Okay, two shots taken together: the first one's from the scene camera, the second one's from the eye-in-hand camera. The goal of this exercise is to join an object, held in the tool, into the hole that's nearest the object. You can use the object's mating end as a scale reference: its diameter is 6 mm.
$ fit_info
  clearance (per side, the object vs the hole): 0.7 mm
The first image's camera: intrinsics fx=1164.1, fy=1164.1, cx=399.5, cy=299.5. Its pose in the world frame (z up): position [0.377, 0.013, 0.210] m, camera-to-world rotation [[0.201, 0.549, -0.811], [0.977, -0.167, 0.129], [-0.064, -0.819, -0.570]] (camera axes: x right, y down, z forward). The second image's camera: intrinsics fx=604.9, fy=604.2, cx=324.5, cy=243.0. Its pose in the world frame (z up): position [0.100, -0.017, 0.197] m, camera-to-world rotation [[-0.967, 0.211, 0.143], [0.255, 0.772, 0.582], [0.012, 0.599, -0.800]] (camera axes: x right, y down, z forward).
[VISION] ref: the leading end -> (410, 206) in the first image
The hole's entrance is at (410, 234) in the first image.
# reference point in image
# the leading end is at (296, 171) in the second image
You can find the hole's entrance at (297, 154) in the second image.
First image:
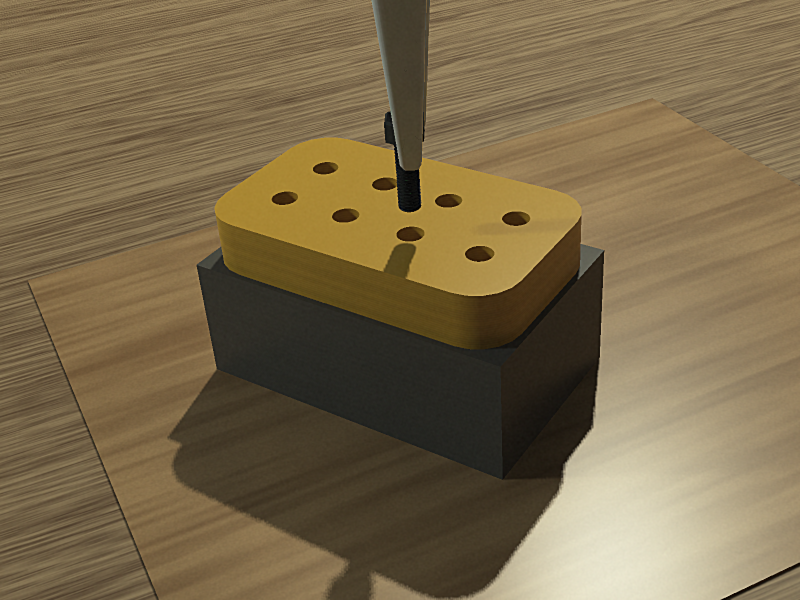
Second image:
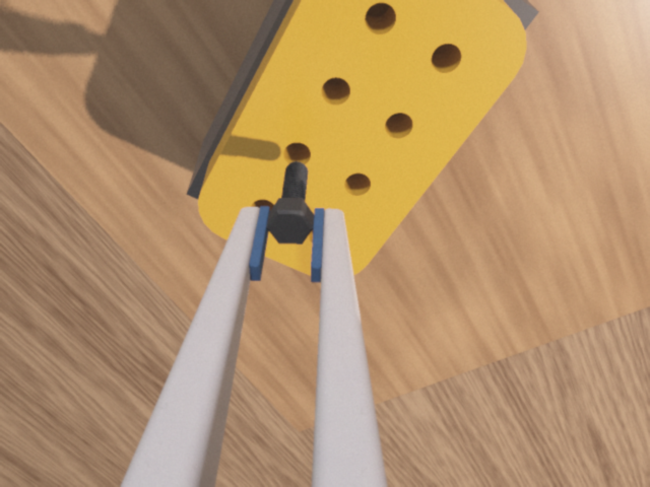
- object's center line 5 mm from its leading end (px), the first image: (408, 189)
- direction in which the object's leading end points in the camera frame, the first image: [0.06, 0.80, 0.60]
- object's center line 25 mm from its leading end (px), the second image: (289, 227)
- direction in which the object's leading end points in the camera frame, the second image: [0.02, -0.60, 0.80]
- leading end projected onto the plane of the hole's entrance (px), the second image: (297, 155)
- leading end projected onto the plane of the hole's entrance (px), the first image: (411, 233)
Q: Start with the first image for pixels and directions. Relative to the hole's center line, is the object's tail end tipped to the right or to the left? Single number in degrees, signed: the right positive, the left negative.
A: 0
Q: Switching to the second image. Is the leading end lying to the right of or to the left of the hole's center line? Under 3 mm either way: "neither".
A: neither
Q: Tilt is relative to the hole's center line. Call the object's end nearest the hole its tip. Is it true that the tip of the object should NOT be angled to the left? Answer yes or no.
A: no
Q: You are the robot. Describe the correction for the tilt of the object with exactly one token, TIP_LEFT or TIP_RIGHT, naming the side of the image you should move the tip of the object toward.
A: TIP_LEFT
